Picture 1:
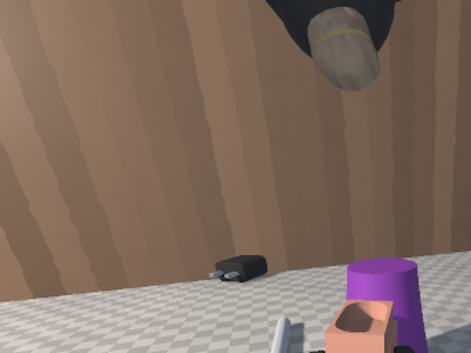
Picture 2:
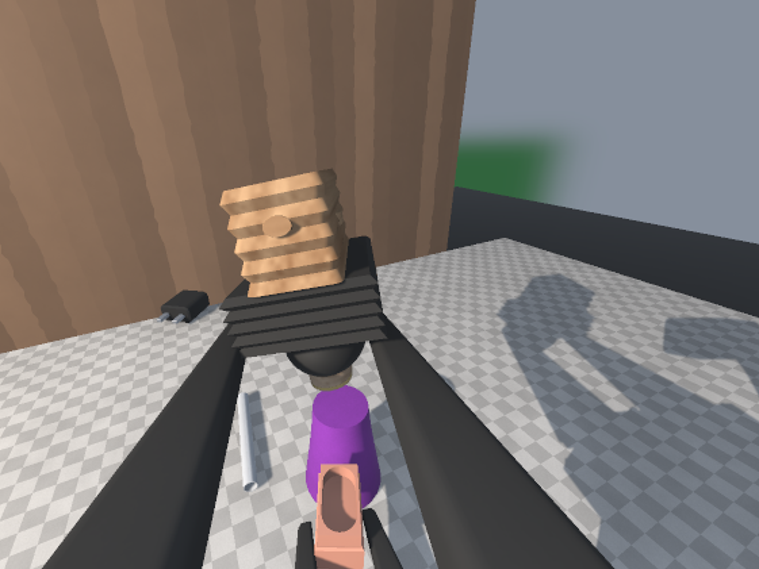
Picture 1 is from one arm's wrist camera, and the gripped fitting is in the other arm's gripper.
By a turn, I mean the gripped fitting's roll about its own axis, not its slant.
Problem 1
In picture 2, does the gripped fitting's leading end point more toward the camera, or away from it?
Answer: Away

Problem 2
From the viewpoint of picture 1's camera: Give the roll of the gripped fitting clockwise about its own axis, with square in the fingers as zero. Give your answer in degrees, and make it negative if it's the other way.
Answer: -9.4
